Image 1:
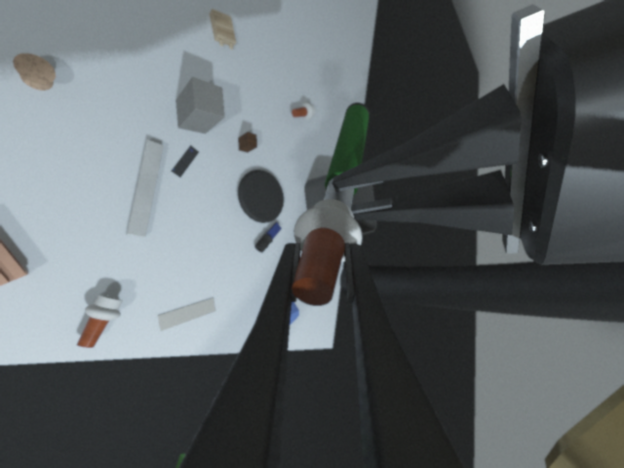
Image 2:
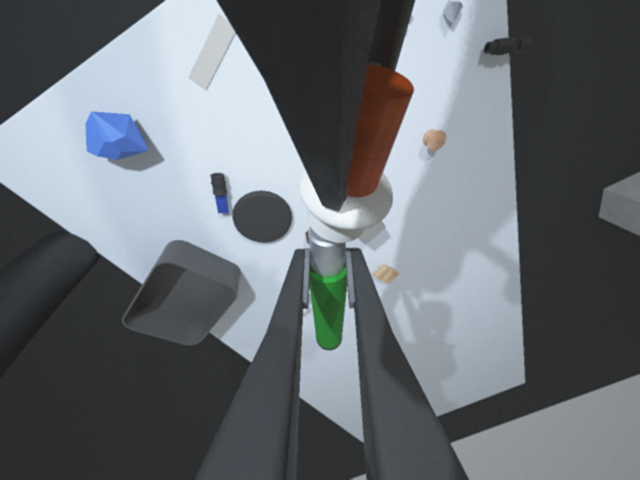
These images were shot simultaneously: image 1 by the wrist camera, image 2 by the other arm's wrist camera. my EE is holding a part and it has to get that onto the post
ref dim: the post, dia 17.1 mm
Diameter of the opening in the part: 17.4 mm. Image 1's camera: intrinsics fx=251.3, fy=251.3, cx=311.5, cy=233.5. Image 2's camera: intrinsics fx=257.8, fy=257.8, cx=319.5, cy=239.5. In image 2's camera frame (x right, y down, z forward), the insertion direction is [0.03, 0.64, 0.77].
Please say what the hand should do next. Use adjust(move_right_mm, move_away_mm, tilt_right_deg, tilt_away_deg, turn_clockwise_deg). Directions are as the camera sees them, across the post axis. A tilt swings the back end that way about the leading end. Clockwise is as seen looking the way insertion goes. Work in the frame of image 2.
adjust(-4.0, 0.8, -11, 5, 0)
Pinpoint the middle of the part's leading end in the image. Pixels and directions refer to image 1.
(331, 218)
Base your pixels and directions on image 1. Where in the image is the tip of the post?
(334, 214)
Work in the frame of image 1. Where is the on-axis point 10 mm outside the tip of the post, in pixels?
(332, 226)
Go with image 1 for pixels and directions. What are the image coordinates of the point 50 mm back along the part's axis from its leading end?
(314, 286)
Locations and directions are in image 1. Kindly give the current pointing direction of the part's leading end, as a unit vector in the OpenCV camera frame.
[0.20, -0.59, 0.79]
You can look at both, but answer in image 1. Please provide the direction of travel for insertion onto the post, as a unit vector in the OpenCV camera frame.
[0.21, -0.74, 0.64]
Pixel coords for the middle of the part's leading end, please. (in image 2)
(337, 217)
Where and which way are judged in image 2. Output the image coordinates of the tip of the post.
(327, 229)
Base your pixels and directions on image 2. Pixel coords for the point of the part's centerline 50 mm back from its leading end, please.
(377, 95)
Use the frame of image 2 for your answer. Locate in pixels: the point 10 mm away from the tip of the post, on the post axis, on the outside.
(327, 213)
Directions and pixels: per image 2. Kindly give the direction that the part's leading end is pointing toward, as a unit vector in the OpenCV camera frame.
[-0.15, 0.55, 0.82]
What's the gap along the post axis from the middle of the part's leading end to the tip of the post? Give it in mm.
8 mm
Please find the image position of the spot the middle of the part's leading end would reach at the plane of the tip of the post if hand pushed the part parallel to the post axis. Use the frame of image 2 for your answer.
(336, 230)
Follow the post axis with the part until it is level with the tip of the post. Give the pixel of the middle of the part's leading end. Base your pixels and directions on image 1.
(333, 209)
